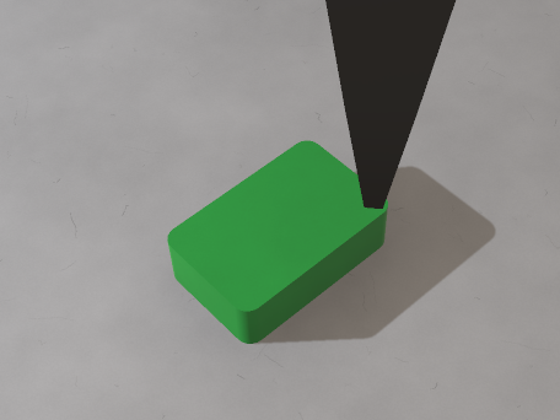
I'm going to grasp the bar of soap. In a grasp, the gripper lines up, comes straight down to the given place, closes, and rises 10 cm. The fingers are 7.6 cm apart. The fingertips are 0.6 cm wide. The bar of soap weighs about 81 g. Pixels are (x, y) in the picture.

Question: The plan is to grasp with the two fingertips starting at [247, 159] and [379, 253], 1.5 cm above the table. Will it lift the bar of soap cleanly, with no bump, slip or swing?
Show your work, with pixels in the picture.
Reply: Way in: clear.
The fingers overlap it by 0.9 cm from their tips.
Width at the pads: 5.2 cm
Once gripped, the pads press on it head-on.
Weight: about 81 g
Center of mass: [279, 238], 2.1 cm horizontally from the middle of where it's gripped
The pads can hold that.
Answer: Yes.
